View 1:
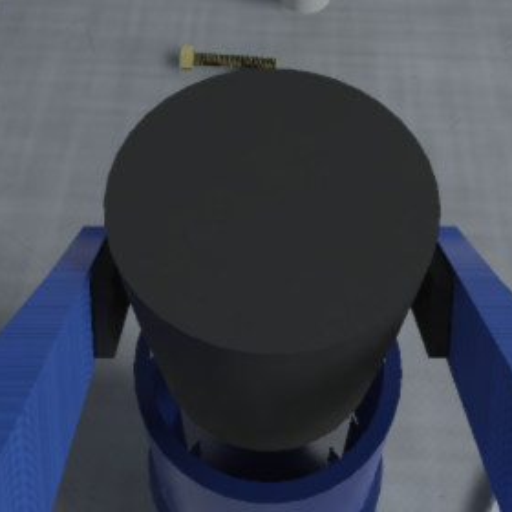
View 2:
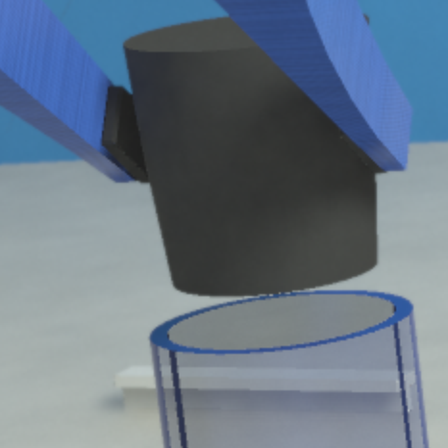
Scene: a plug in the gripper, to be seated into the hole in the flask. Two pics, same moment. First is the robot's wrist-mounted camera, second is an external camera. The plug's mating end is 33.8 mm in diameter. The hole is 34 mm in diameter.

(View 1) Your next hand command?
It's lined up and straight, so slide it straight in.
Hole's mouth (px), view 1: (267, 358)
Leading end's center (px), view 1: (268, 337)
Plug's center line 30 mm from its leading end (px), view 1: (270, 223)
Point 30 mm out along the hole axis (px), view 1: (270, 255)
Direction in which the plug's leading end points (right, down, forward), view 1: [0.00, 0.67, 0.75]
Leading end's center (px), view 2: (275, 272)
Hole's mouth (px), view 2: (281, 321)
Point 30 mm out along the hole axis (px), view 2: (257, 123)
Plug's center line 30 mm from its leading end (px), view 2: (251, 73)
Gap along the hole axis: 0.74 cm
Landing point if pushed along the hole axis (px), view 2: (281, 321)
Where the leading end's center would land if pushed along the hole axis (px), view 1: (267, 358)
